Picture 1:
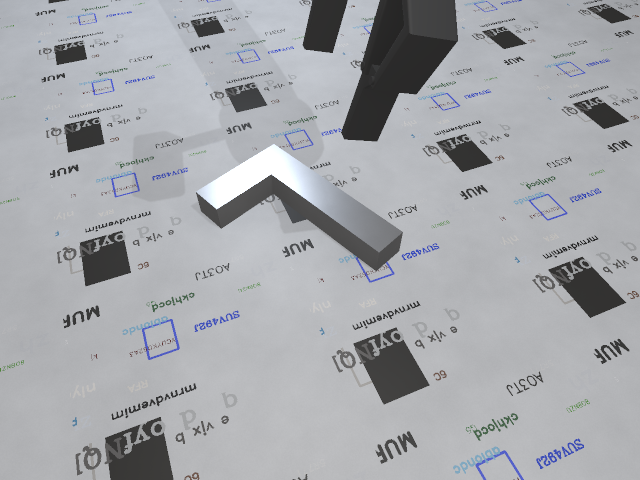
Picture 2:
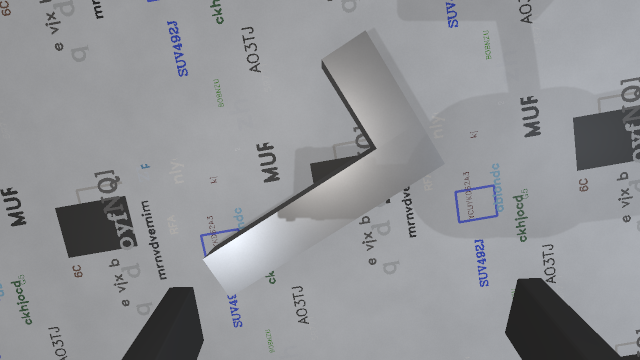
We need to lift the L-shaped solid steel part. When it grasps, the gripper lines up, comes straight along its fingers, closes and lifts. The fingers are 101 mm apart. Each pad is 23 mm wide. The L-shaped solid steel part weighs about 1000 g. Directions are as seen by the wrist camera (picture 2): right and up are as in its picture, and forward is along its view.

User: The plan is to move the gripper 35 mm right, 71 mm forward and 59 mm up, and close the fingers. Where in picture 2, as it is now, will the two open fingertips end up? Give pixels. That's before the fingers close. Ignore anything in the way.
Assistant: (312, 151) and (503, 146)

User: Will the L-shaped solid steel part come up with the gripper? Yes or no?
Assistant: No

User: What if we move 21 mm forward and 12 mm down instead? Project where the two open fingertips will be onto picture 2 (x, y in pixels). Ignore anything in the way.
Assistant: (218, 323) and (480, 317)

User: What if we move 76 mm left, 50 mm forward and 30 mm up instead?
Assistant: (74, 208) and (289, 203)

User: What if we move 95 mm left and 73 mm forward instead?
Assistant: (68, 261) and (257, 257)

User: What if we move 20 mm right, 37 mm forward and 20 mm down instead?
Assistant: (274, 328) and (509, 322)

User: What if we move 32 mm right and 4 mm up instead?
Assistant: (297, 303) and (609, 295)

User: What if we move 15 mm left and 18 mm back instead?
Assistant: (120, 340) and (490, 331)
